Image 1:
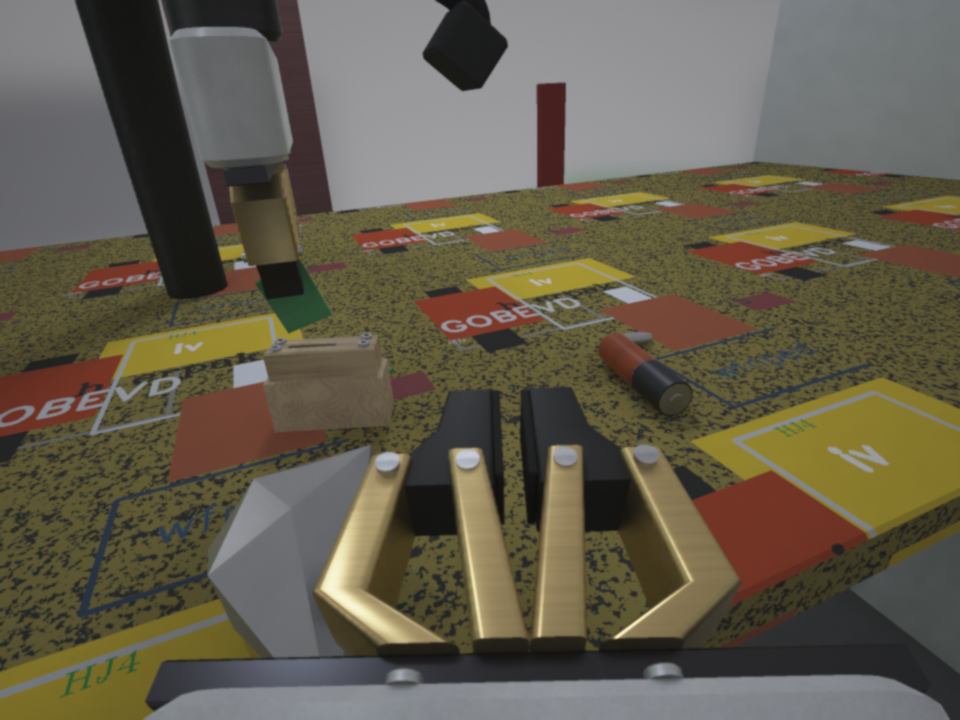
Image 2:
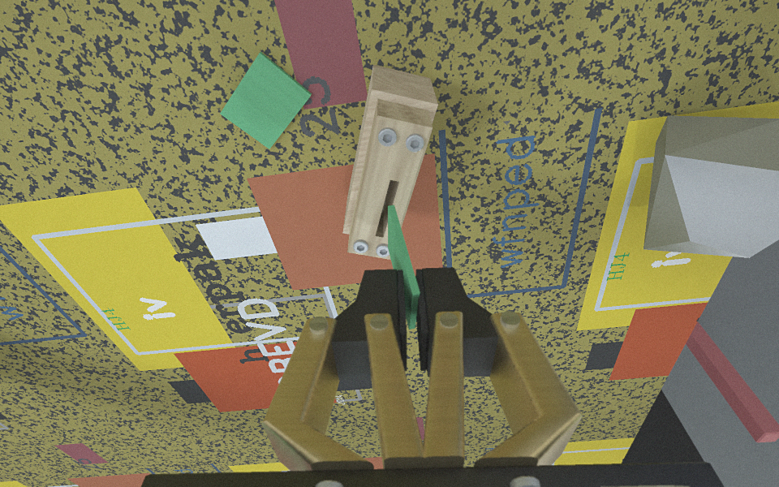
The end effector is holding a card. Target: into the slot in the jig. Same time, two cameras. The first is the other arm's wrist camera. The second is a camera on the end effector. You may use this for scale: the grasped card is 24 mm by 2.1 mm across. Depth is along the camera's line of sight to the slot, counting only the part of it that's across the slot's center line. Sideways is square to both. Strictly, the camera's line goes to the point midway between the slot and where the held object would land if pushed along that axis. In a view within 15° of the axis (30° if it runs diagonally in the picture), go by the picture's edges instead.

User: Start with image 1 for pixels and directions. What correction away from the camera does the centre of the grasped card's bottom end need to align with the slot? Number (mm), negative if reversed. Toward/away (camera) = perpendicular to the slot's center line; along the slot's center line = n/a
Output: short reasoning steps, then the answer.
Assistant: Image 1: leading end at [310, 323], slot at [312, 345]
Image 2: leading end at [390, 228], slot at [386, 210]
Let g be the gap along the axis, d the offset away from image 1's camera, and s the offset to the right in image 1
s ≈ 1.4 mm
In image 1 it looks 11.4 mm out along the axis: 0.92 g + 0.38 d = 11.4
In image 2 it looks 1.4 mm across the axis (right is positive): -1.0 d - 0.09 s = 1.4
Solving: g = 13.0 mm, d = -1.5 mm
=> +1.5
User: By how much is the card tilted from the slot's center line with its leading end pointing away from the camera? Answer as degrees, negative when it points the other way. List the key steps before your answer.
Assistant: Leading end at [310, 323]
10 mm back along its center line: [301, 308]
If it were straight, that would be at [306, 305]
The difference has a component of 1.1 px nearer to the camera
At about 0.63 px/mm, that's 1.1 / 0.63 = 1.7 mm
Its tail end leans asin(1.7 / 10) = 10° that way, so its leading end points further from the camera
=> +10
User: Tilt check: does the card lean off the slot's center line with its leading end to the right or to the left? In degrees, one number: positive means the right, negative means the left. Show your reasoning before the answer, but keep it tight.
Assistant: Leading end at [310, 323]
10 mm back along its center line: [301, 308]
If it were straight, that would be at [306, 305]
The difference has a component of 6.1 px to the left
At about 2.08 px/mm, that's 6.1 / 2.08 = 2.9 mm
Its tail end leans asin(2.9 / 10) = 17° that way, so its leading end points to the right
=> +17
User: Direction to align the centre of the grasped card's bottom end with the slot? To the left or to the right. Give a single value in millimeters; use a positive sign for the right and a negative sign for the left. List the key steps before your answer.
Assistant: Leading end at [310, 323], slot at [312, 345]
Gap along the axis ≈ 13.0 mm
Pushed straight in, it lands at [315, 346]
Its miss has a component of 2.8 px to the right
Scale that way ≈ 1.98 px/mm
Offset = 2.8 / 1.98 = 1.4 mm
=> -1.4
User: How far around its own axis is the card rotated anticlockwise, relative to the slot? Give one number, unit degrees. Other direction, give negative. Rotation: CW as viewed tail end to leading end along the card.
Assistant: +15
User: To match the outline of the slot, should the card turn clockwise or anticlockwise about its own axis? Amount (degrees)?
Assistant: 15 degrees clockwise
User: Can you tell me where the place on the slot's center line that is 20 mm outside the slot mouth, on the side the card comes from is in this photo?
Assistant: [304, 310]
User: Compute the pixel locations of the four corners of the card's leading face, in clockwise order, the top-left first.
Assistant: [288, 331], [331, 313], [332, 315], [288, 334]
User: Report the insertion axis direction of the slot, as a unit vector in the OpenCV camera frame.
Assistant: [0.05, 0.90, 0.44]
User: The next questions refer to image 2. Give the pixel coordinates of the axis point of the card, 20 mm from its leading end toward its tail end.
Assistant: [404, 278]
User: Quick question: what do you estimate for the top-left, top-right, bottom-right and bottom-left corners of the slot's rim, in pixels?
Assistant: [390, 179], [399, 181], [383, 237], [375, 236]
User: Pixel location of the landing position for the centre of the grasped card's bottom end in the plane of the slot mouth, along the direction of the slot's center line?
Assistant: [390, 206]
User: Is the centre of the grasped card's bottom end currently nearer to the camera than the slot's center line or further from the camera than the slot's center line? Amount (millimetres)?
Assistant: 1.5 mm nearer
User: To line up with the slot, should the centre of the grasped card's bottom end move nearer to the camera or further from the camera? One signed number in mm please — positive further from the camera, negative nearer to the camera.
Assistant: +1.5
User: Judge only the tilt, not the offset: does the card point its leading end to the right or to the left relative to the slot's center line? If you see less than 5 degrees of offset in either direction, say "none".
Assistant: Left
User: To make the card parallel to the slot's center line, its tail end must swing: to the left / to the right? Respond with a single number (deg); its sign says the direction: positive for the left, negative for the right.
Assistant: +11
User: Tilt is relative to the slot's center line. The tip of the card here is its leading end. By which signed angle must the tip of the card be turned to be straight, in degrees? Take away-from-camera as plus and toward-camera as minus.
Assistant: +17°
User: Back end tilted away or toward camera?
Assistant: away
